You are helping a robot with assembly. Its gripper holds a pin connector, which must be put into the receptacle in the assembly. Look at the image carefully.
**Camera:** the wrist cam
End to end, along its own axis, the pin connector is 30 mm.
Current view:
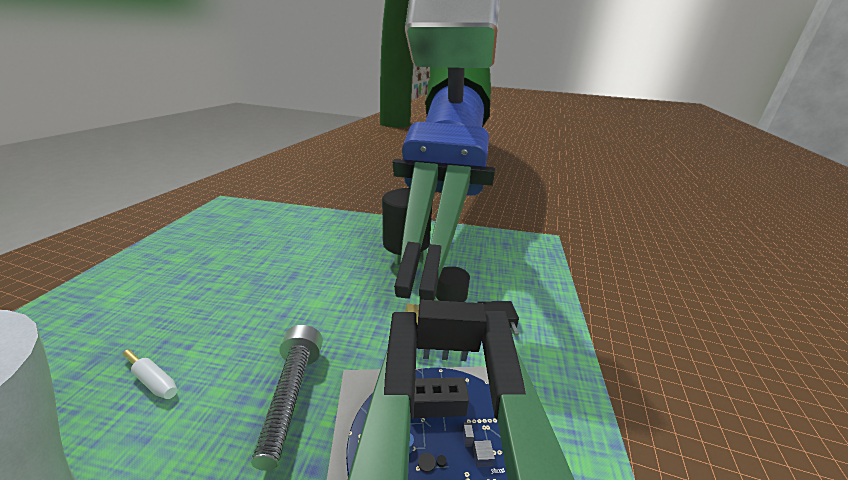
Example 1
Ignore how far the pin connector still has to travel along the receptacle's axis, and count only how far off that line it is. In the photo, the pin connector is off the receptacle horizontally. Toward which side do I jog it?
The left side
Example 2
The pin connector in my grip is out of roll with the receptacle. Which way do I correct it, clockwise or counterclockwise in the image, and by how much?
Counterclockwise, by 5°.
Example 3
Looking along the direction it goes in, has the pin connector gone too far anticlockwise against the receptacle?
No
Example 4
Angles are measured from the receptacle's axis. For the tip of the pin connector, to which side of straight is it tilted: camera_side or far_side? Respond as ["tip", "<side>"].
["tip", "far_side"]
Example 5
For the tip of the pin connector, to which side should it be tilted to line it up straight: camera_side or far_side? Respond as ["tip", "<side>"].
["tip", "camera_side"]
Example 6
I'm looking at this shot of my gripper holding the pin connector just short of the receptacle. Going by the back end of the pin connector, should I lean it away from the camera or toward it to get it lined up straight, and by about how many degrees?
Away from the camera, 8°
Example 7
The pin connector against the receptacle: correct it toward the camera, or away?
away
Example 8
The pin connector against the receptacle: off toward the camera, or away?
toward the camera
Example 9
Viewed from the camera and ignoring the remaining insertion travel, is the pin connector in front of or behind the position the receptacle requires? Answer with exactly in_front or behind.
in_front
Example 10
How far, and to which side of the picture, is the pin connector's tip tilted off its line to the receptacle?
2° to the left
